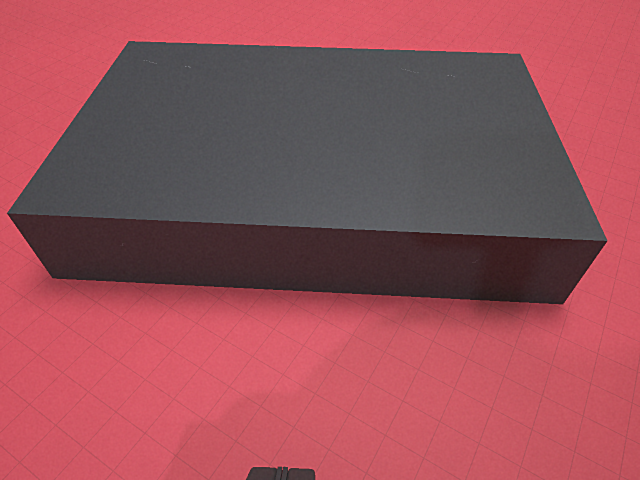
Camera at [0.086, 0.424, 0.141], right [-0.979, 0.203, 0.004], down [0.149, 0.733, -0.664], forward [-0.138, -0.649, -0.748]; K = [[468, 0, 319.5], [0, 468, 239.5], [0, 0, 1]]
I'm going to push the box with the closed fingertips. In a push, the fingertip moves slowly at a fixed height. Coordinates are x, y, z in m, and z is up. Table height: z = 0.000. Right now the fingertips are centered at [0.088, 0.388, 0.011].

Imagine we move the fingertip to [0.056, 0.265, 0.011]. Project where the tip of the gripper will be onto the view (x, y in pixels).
[311, 159]

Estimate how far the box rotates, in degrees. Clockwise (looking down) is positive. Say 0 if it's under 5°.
0

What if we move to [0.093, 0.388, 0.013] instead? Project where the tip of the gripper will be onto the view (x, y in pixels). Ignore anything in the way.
[261, 477]
